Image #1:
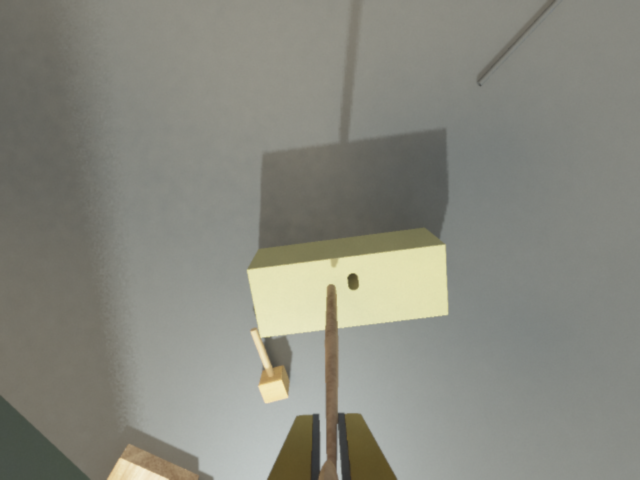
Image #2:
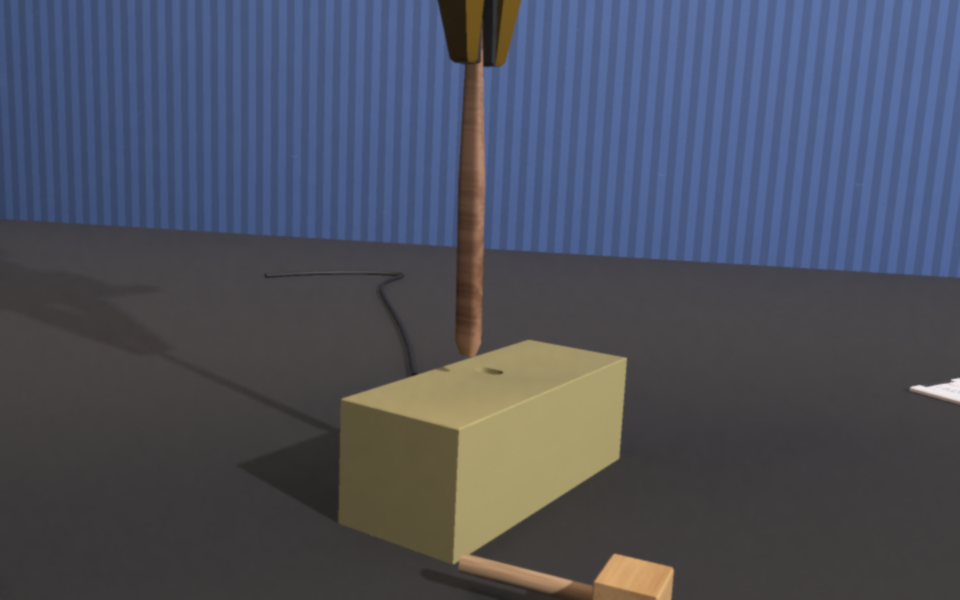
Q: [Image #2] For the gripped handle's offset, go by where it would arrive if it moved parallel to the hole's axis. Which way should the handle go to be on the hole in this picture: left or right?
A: right
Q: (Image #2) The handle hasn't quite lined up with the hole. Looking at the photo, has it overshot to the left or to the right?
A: It has overshot to the left.
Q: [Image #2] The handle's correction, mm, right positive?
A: 7 mm
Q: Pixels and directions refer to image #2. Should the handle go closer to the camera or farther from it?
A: Farther
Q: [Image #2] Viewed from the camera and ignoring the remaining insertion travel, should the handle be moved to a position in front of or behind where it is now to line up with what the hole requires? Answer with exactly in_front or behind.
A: behind
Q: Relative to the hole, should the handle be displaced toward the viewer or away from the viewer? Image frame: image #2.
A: Away from the viewer
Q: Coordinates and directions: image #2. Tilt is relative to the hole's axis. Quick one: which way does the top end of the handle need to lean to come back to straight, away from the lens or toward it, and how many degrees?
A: Away from the lens, 2°
